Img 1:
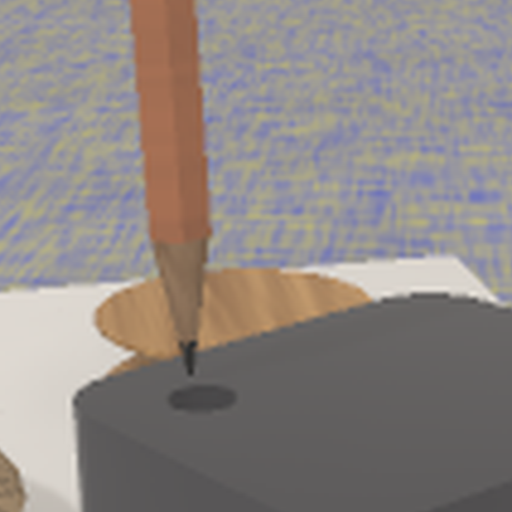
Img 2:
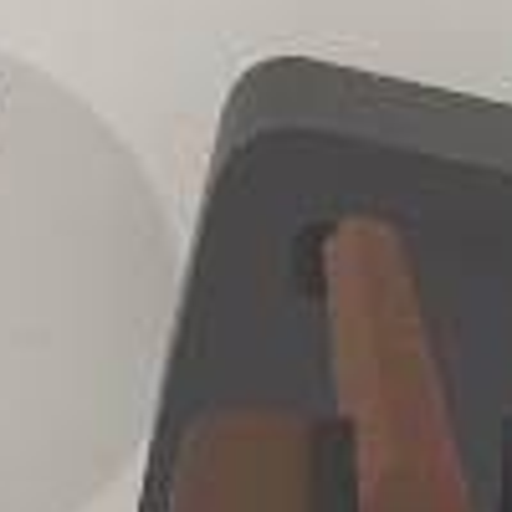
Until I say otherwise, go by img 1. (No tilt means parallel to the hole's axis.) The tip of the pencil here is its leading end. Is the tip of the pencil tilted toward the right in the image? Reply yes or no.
yes
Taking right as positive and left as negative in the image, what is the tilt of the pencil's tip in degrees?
1.9°
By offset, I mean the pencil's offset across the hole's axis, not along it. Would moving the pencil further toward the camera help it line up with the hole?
Yes
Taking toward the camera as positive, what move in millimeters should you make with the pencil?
6.3 mm
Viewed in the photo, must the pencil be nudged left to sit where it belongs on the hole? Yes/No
No
